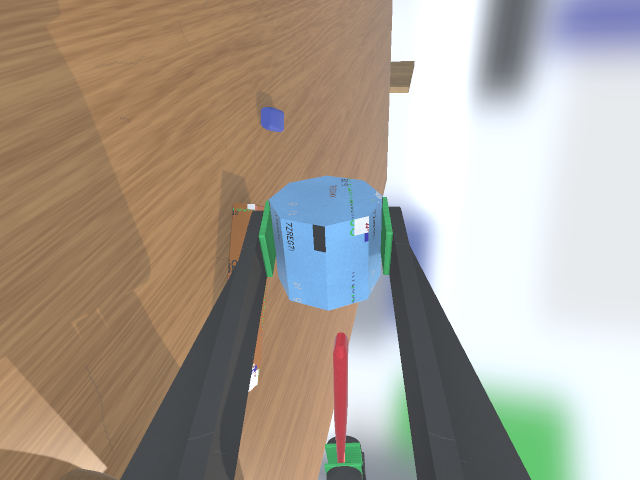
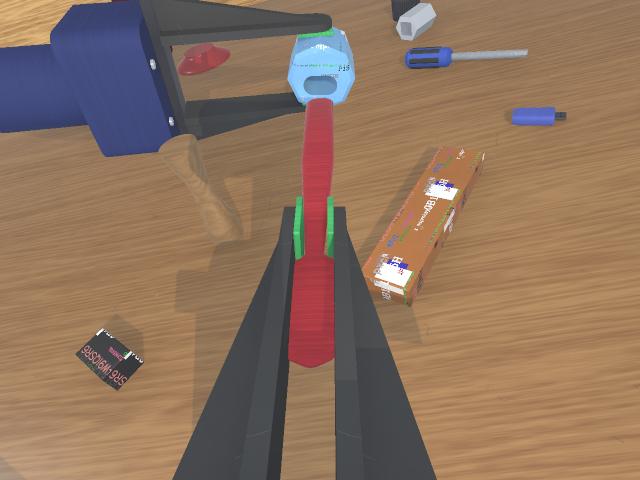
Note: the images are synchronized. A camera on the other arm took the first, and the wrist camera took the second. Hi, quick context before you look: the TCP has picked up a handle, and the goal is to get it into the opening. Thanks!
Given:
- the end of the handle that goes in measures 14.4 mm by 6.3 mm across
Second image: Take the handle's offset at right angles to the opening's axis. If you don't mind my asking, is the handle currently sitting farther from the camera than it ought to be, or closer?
closer
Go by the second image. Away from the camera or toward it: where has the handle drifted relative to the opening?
Toward it
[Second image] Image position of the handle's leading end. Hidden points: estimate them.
x=319, y=101
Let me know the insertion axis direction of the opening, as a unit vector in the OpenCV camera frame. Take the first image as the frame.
[-0.05, -0.85, -0.52]
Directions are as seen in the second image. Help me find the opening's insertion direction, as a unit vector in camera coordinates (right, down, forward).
[0.02, -0.73, 0.69]
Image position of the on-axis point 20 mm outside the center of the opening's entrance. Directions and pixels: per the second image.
x=319, y=102
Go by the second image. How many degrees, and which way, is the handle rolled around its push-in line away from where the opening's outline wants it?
5° counterclockwise.
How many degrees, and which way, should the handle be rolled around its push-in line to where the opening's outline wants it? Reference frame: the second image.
5° clockwise.
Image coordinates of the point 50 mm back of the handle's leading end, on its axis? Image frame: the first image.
x=341, y=411
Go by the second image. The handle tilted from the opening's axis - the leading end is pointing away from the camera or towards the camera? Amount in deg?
towards, 1 degree
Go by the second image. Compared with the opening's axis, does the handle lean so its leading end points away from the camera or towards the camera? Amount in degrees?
towards, 1 degree
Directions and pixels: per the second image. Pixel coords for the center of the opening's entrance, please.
x=320, y=85
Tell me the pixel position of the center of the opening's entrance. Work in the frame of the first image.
x=321, y=282
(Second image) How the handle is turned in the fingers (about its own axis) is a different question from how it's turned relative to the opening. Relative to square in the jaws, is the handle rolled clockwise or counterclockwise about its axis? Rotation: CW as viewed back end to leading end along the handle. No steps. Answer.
counterclockwise
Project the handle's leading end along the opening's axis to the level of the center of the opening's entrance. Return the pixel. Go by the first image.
x=338, y=281
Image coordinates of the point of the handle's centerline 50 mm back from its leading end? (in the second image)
x=317, y=158
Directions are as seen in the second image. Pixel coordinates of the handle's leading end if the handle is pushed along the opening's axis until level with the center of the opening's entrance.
x=320, y=74
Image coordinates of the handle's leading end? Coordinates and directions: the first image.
x=340, y=339
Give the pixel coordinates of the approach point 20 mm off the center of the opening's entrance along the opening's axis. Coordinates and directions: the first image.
x=324, y=319
